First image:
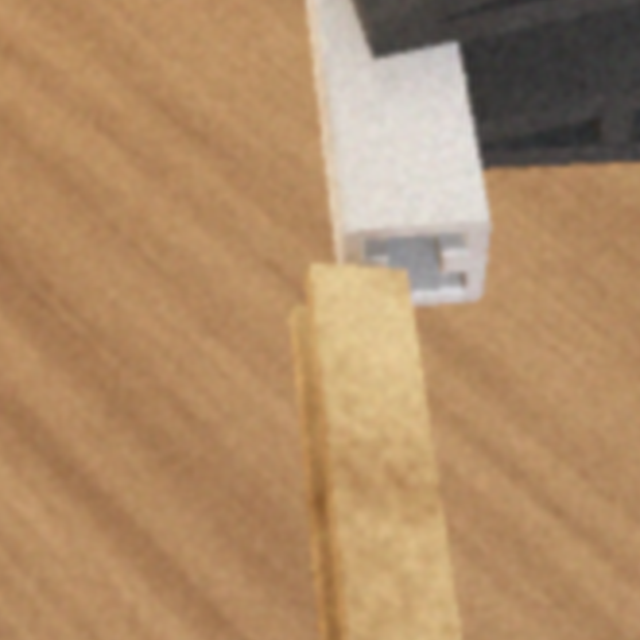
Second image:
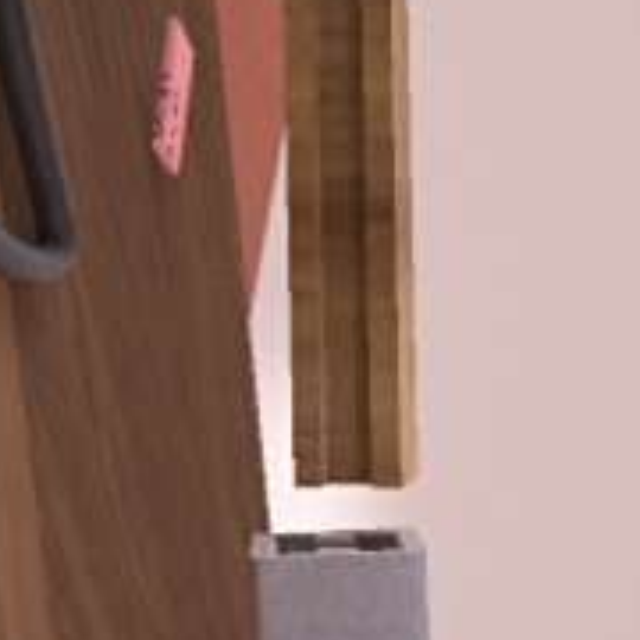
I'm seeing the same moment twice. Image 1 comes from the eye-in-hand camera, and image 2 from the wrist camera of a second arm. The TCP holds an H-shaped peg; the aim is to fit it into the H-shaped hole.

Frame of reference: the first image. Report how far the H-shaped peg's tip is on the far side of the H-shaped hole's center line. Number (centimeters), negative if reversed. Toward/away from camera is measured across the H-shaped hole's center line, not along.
-0.23
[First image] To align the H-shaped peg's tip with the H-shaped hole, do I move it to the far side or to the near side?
far side
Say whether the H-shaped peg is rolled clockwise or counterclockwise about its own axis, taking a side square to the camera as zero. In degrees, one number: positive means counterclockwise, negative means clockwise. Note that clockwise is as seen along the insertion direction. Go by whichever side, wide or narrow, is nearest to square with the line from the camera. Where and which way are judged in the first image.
-17.1
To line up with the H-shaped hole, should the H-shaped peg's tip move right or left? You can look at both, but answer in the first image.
right
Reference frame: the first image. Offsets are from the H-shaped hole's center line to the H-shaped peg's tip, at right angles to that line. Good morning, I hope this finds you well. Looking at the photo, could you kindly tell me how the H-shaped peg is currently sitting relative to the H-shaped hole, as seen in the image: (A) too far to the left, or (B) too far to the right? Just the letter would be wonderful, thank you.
A
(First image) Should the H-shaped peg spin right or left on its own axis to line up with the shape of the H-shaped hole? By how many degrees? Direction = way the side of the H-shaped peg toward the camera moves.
13.1° left
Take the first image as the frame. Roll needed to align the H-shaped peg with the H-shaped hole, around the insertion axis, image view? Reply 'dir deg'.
ccw 13.1
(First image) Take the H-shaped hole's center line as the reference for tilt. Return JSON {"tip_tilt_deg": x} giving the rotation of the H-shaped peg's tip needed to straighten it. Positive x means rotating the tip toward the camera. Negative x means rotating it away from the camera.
{"tip_tilt_deg": 1.5}
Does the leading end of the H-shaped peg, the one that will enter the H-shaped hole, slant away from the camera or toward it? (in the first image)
away
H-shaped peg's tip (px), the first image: [347, 295]
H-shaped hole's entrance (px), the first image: [414, 266]
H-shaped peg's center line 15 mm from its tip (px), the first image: [368, 469]
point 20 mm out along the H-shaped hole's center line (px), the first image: [448, 498]
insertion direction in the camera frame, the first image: [-0.05, -0.80, 0.60]
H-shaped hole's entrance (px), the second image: [335, 542]
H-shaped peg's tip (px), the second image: [356, 482]
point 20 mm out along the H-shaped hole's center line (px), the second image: [321, 243]
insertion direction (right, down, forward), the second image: [0.05, 1.00, 0.00]
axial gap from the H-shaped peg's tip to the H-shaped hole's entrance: 0.33 cm
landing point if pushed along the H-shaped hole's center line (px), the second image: [359, 529]
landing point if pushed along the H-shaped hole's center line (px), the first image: [342, 259]
